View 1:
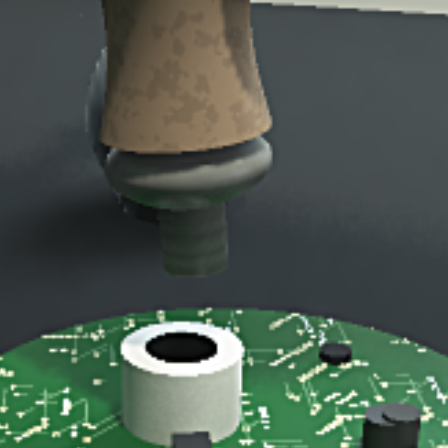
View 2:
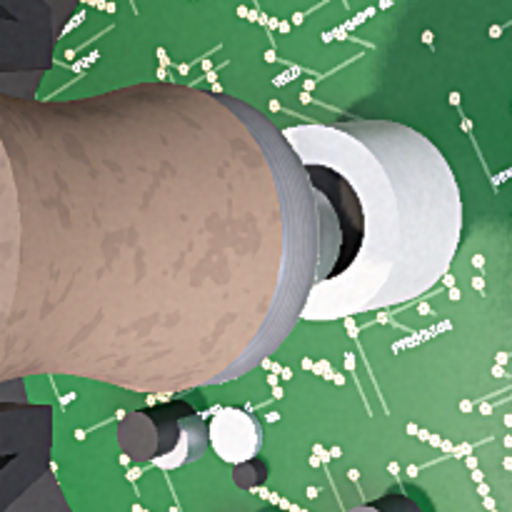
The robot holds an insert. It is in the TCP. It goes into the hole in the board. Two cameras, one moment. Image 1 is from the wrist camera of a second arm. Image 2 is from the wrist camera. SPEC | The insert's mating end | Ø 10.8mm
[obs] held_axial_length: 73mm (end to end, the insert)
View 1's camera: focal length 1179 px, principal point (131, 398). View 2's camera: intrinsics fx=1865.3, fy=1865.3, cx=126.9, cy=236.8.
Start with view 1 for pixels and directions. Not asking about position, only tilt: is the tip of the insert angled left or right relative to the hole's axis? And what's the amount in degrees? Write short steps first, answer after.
Tip at (195, 266)
30 mm back along its center line: (181, 81)
If it were straight, that would be at (199, 82)
The difference has a component of 17.4 px left
At about 6.58 px/mm, that's 17.4 / 6.58 = 2.6 mm
Its rear end leans asin(2.6 / 30) = 5° that way, so its tip points right
=> Right, 5°
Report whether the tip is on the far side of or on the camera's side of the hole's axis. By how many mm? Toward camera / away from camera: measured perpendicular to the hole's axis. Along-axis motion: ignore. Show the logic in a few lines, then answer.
View 1: tip at (195, 266), hole at (181, 347)
View 2: tip at (294, 237), hole at (313, 222)
Let g be the gap along the axis, d the offset away from view 1's camera, and s the offset to the right in view 1
s ≈ 2.1 mm
In view 1 it looks 13.2 mm out along the axis: 0.9 g + 0.44 d = 13.2
In view 2 it looks 2.0 mm out along the axis: 0.53 g - 0.83 d - 0.16 s = 2.0
Solving: g = 12.2 mm, d = 5.0 mm
=> Far side, 5.0 mm
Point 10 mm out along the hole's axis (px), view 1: (182, 291)
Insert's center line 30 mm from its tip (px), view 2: (98, 237)
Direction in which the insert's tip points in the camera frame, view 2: [0.61, 0.00, 0.79]
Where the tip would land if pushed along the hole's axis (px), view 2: (359, 226)
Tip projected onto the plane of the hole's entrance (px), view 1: (194, 334)
